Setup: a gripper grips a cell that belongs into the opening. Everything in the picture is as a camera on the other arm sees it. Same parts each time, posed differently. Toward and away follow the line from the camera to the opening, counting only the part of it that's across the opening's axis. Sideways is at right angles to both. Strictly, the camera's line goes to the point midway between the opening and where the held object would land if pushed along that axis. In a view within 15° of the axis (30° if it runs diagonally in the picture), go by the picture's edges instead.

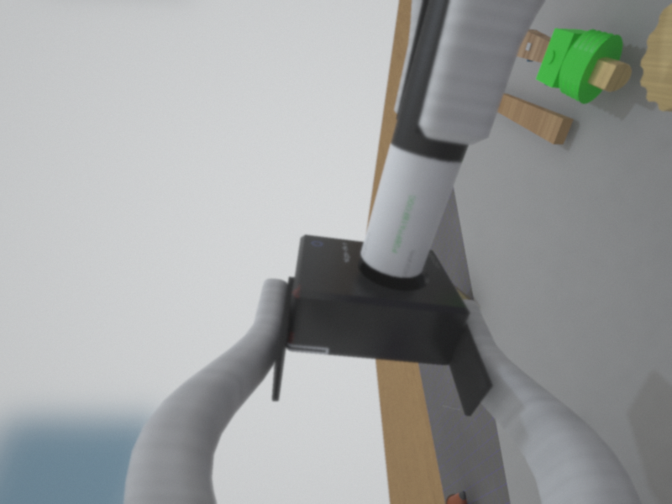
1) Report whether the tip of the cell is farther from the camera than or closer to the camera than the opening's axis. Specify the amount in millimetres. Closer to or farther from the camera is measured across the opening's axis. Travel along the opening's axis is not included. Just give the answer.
1.5 mm closer
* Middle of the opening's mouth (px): (393, 270)

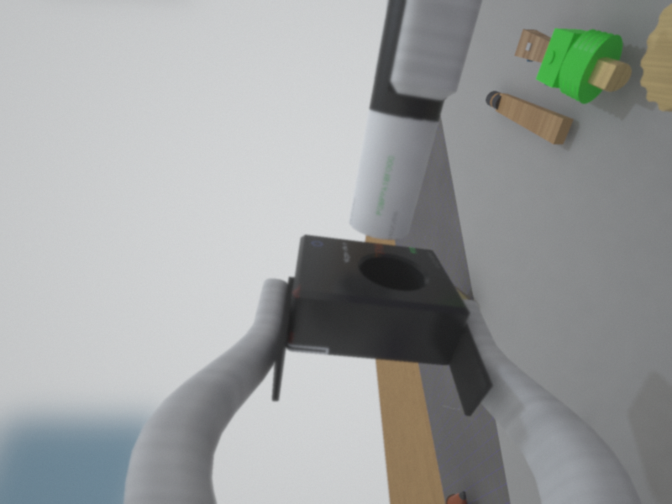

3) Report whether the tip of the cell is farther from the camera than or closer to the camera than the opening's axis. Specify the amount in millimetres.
5.0 mm farther

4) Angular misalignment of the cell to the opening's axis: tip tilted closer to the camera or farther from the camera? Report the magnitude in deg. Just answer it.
0 deg
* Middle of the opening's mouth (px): (393, 270)

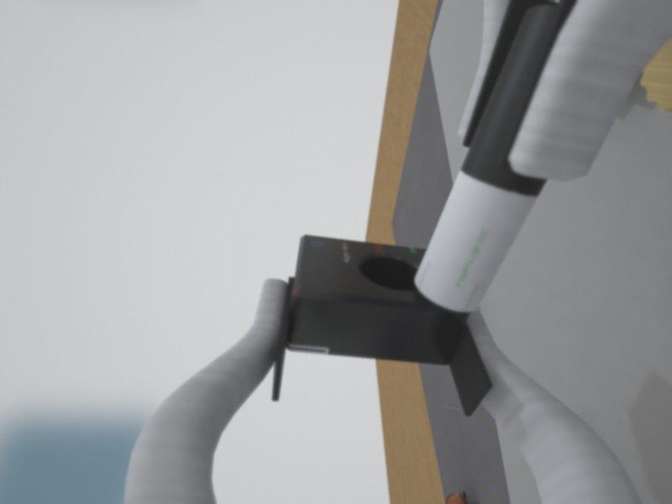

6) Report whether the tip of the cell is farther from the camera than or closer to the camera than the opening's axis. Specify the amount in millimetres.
4.5 mm closer
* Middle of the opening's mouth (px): (393, 270)

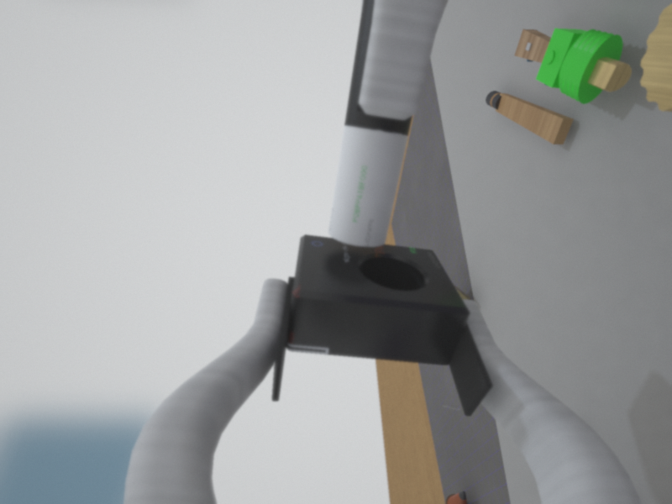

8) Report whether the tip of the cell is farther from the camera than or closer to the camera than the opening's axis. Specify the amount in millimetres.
6.3 mm farther

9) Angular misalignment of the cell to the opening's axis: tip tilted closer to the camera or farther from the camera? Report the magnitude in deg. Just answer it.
7 deg closer
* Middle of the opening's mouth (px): (393, 270)

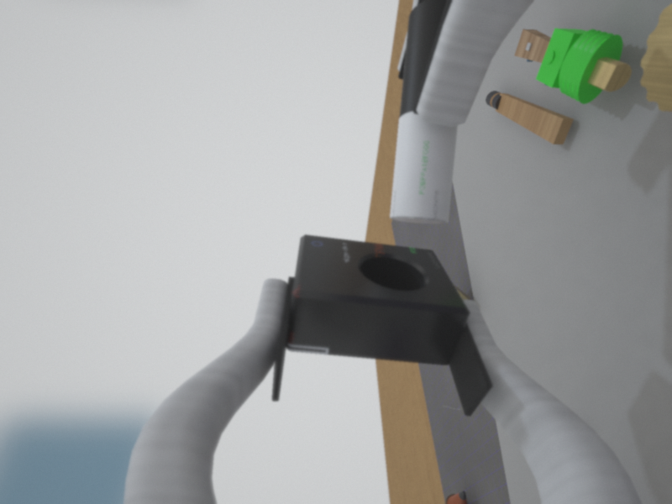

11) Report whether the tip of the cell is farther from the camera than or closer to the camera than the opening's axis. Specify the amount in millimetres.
14.9 mm farther

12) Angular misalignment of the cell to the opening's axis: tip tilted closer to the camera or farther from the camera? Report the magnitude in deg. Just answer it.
25 deg closer
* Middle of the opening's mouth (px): (393, 270)

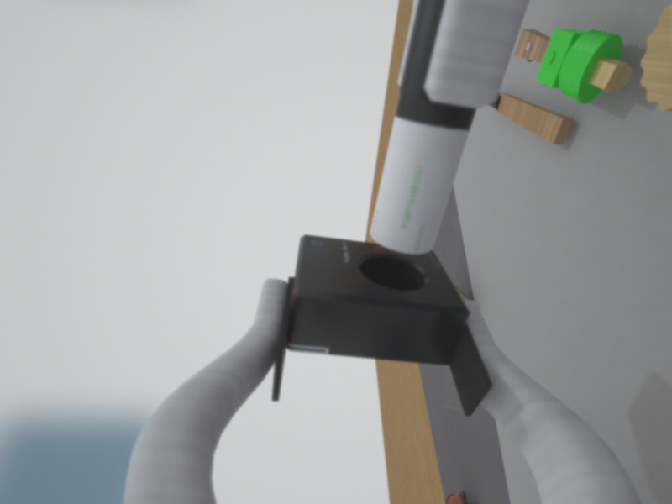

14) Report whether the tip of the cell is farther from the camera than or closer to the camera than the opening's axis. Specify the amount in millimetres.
0.0 mm

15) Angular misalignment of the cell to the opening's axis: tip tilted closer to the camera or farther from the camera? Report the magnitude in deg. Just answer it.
0 deg
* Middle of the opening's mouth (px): (393, 270)

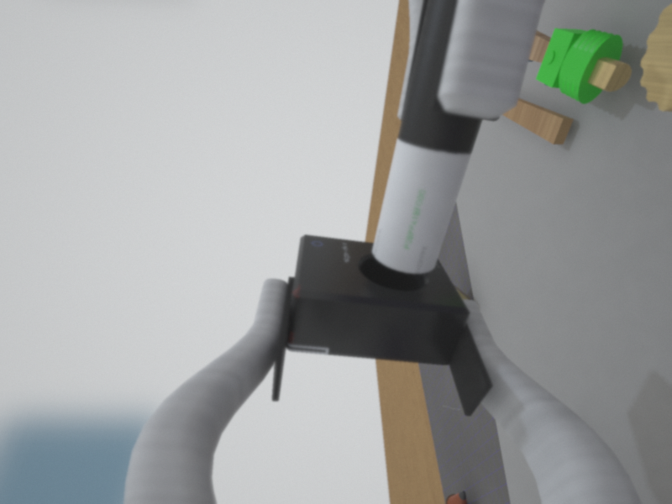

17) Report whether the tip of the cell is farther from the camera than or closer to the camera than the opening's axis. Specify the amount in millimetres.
1.1 mm closer

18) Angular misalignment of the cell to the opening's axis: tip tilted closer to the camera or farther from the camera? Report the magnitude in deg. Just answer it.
0 deg
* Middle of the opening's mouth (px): (393, 270)

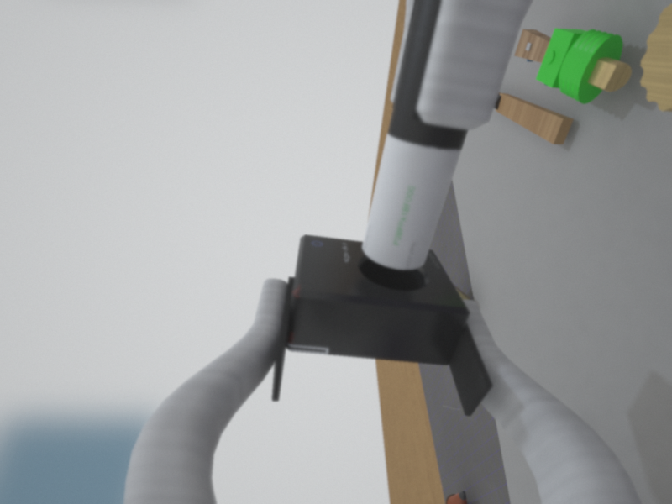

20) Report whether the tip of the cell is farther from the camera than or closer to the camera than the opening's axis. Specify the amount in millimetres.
1.8 mm closer

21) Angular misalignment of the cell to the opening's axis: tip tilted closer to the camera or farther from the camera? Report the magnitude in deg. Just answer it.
1 deg farther
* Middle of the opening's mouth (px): (393, 270)
